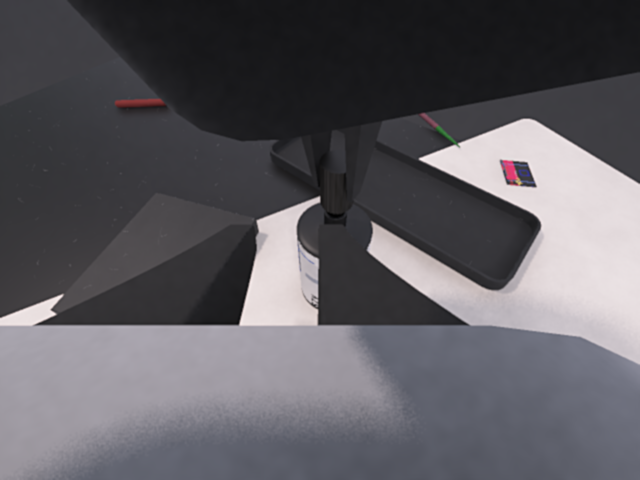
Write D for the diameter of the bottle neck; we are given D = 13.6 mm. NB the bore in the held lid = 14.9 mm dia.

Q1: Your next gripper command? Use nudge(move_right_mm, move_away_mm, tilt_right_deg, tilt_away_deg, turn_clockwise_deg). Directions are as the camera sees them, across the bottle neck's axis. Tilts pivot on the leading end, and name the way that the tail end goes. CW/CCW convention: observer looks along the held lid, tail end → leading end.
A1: nudge(-0.2, 0.1, 1, 0, 0)
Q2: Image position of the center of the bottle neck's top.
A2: (335, 210)
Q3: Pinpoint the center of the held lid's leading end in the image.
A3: (336, 201)
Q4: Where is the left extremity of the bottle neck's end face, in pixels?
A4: (324, 210)
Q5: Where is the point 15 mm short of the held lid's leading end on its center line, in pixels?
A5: (337, 181)
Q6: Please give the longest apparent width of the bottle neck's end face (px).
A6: 23
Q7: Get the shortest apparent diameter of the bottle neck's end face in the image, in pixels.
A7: 17
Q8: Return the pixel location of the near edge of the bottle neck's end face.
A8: (335, 219)
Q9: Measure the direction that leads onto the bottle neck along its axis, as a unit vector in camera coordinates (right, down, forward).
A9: [0.00, 0.61, 0.79]
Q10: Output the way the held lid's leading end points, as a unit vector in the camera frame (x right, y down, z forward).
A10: [0.01, 0.62, 0.79]
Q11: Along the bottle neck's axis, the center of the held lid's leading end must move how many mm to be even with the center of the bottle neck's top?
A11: 7.5 mm
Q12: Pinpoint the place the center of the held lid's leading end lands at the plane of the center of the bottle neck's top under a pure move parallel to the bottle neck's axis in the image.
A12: (336, 210)
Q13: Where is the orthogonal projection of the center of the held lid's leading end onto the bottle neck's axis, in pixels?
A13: (336, 201)
